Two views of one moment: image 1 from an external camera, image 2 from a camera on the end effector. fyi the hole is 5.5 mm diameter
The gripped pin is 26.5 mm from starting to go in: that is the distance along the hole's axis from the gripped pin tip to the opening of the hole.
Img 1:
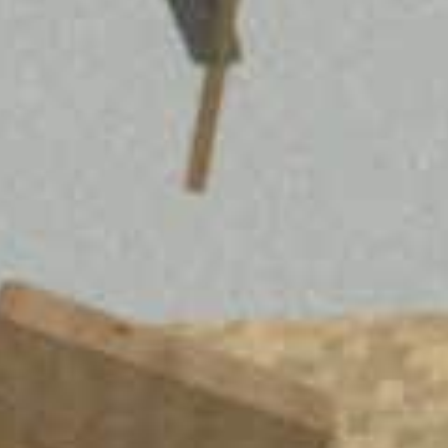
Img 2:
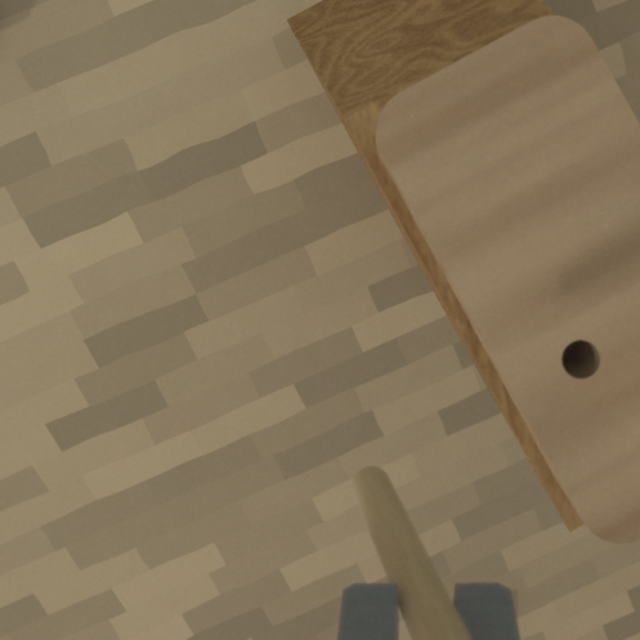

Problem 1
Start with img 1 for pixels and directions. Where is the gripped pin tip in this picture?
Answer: x=194, y=190
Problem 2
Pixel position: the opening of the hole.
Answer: x=122, y=329
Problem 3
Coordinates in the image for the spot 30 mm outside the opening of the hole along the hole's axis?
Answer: x=172, y=190
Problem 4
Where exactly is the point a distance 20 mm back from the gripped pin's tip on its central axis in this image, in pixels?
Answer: x=210, y=98
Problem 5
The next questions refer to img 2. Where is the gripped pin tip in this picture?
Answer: x=371, y=485
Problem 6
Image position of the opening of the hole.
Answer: x=580, y=359
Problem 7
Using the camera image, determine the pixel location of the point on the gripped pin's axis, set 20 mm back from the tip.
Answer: x=405, y=561
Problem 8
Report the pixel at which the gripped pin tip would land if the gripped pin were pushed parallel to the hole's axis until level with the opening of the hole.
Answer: x=371, y=433
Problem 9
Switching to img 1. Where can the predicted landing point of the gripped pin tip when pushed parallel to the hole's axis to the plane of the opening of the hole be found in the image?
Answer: x=152, y=306
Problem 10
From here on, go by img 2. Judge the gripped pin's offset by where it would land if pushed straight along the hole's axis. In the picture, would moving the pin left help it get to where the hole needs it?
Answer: No
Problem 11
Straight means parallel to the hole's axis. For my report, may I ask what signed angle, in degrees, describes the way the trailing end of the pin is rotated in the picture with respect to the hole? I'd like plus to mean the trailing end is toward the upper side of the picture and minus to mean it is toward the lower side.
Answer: -6°
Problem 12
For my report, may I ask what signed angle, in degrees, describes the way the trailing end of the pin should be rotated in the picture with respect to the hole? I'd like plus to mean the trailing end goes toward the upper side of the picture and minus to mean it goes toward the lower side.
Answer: +6°
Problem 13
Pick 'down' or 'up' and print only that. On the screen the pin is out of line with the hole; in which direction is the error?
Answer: down
